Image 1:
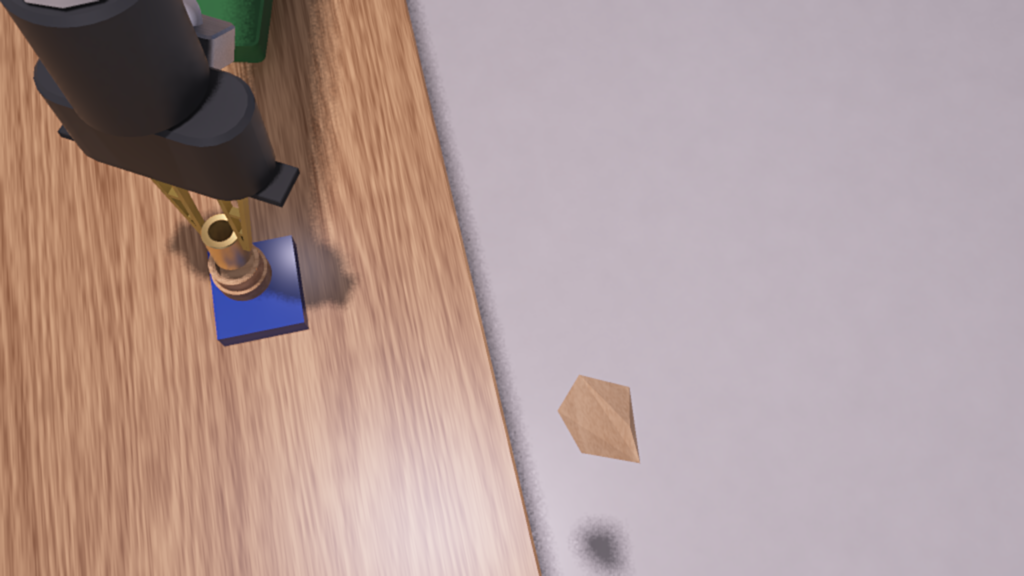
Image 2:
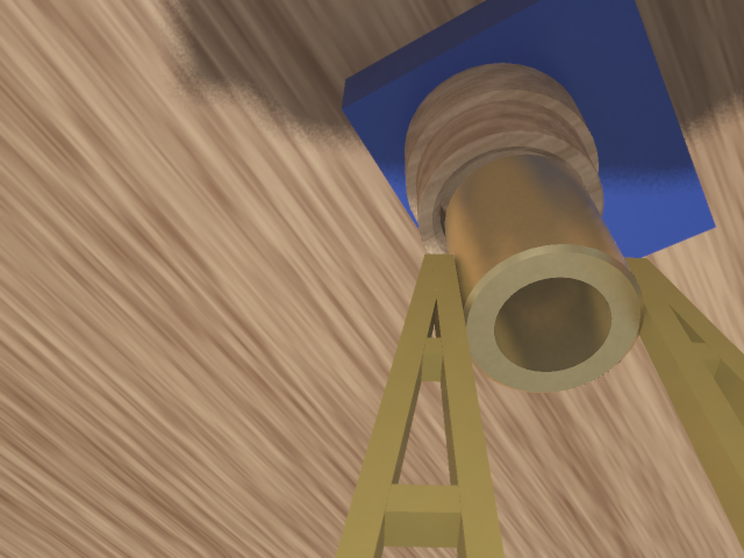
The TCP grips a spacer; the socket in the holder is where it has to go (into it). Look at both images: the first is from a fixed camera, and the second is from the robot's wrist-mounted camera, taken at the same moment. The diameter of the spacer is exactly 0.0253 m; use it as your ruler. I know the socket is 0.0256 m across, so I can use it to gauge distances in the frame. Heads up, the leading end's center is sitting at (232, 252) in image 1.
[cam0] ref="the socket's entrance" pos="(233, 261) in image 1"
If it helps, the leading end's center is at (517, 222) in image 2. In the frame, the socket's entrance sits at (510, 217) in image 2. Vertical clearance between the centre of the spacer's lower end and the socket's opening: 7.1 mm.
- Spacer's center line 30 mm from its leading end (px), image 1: (221, 231)
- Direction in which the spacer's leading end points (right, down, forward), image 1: [-0.05, 0.41, 0.91]
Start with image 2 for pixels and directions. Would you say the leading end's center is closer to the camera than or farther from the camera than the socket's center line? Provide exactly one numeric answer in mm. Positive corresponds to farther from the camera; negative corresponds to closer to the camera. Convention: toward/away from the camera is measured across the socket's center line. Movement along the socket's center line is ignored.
-3
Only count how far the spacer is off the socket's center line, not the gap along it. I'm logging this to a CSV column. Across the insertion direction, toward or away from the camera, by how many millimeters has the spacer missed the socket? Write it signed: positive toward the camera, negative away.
3
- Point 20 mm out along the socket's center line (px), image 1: (224, 249)
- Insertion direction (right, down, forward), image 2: [0.02, -0.60, 0.80]
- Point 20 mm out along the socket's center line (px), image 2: (526, 282)
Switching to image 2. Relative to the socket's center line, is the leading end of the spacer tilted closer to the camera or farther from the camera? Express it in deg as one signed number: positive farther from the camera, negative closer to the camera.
4
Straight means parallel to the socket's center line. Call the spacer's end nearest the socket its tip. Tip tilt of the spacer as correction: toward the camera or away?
As correction, the tip should be tilted 4° toward the camera.
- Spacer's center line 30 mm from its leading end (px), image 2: (551, 323)
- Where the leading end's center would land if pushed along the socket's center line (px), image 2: (512, 201)
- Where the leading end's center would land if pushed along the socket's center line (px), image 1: (235, 256)
